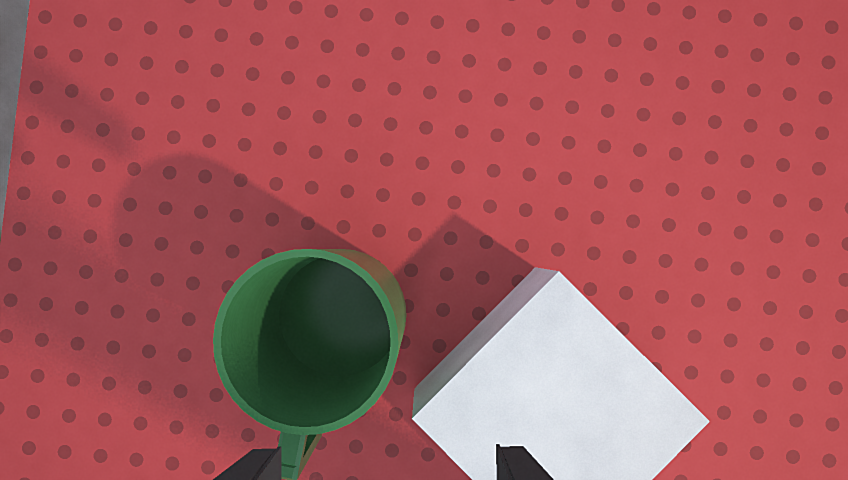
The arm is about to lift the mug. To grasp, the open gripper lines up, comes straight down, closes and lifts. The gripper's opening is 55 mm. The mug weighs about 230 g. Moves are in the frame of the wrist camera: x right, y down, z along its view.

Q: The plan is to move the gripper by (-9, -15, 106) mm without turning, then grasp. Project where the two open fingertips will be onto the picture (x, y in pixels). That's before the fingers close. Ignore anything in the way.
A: (328, 336) and (443, 334)

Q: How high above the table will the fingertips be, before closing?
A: 76 mm

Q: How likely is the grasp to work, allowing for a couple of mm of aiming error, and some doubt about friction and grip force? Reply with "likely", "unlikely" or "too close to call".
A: likely

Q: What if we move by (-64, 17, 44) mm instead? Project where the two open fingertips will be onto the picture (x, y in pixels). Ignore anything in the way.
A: (134, 464) and (292, 462)

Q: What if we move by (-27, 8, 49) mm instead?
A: (247, 432) and (401, 431)

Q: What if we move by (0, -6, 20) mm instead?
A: (301, 425) and (486, 423)

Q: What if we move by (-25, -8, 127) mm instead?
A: (306, 342) and (412, 341)
